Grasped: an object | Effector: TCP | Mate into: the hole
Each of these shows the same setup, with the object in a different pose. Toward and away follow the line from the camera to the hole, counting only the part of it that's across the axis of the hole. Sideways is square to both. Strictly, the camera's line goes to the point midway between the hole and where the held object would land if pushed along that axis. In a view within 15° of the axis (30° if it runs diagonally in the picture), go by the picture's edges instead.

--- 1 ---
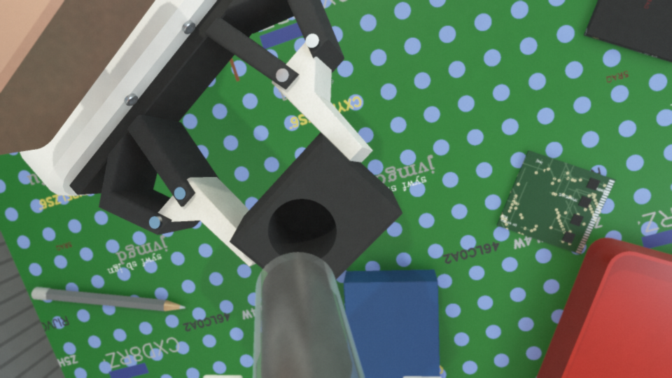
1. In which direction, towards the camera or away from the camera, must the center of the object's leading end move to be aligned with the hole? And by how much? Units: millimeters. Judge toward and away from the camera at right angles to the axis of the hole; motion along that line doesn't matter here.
5.0 mm towards
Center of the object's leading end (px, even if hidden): (296, 286)

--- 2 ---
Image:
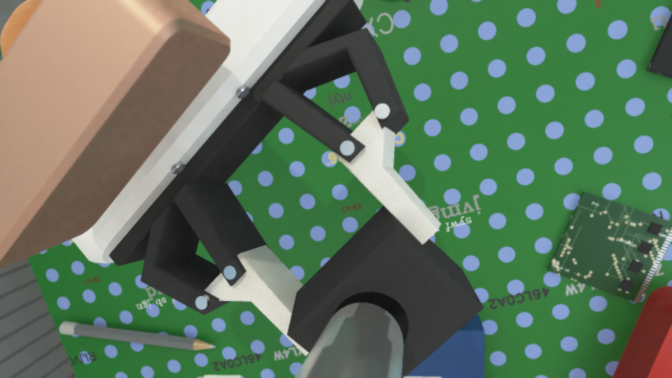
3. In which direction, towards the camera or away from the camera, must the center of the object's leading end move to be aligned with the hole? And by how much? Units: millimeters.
0.5 mm away
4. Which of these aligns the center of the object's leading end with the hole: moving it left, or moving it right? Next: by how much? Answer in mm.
1.9 mm right
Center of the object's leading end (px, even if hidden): (363, 340)

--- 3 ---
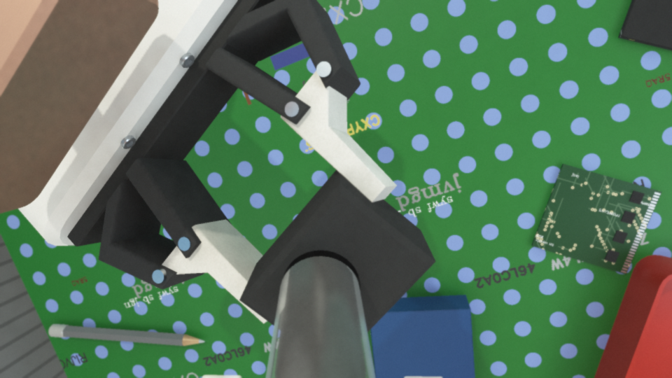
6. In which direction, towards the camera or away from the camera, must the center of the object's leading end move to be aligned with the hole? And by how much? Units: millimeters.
1.9 mm away
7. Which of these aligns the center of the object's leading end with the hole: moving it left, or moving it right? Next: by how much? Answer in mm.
0.3 mm right
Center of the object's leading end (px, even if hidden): (319, 291)

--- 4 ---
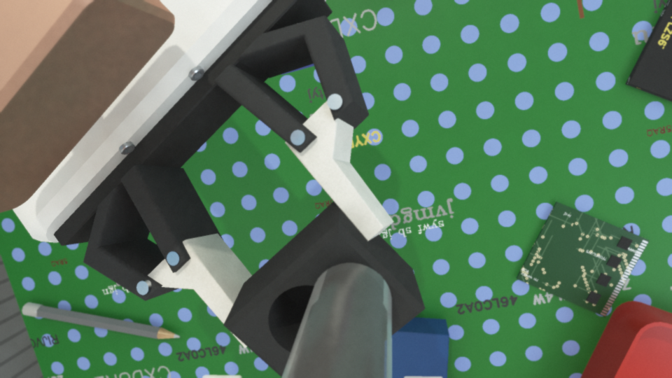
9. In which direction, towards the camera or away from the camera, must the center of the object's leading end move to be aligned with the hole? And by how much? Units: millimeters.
9.6 mm away
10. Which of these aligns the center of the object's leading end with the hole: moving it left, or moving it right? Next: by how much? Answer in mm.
11.6 mm left
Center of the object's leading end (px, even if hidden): (351, 298)

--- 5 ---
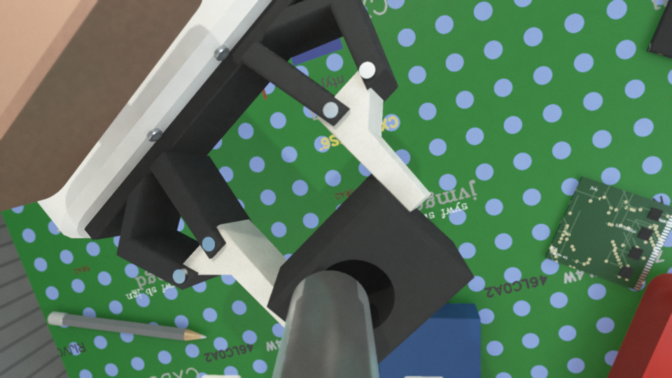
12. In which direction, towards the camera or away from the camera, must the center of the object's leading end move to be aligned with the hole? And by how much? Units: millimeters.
2.4 mm towards
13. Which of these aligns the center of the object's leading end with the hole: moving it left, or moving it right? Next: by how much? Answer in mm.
6.5 mm right
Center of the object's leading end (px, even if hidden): (329, 306)

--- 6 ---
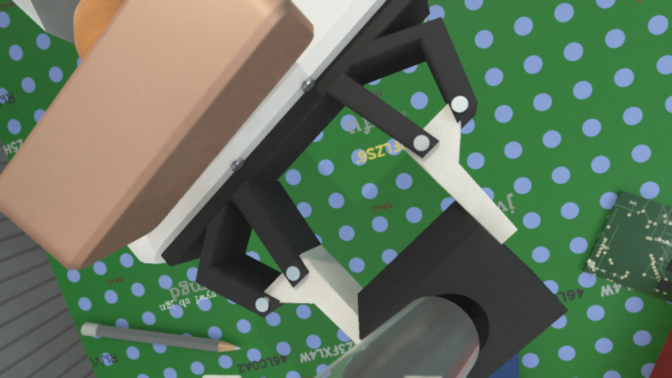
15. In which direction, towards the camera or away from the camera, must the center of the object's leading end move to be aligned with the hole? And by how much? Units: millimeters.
4.3 mm away
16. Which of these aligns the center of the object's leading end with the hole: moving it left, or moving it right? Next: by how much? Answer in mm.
3.1 mm right
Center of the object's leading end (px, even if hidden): (438, 336)

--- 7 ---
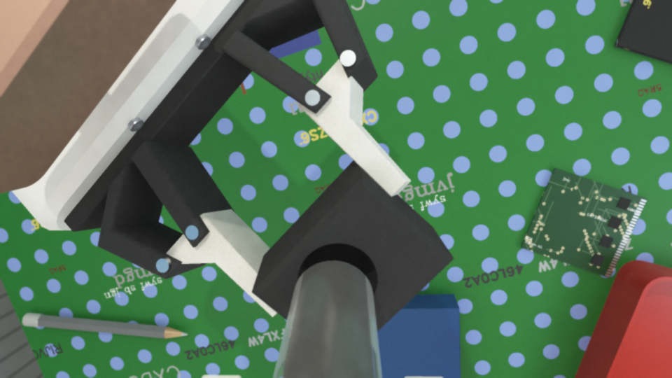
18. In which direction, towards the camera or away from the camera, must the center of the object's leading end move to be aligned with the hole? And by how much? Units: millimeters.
2.3 mm towards
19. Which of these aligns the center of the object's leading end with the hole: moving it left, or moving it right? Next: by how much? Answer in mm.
1.3 mm right
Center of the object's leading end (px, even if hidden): (333, 295)

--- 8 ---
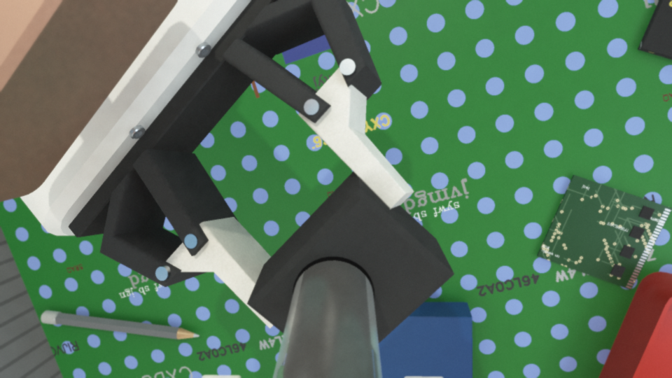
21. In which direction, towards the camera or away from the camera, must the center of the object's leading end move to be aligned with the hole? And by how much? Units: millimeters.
0.0 mm
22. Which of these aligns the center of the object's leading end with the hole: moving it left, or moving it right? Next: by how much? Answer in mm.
0.0 mm
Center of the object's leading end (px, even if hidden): (333, 295)
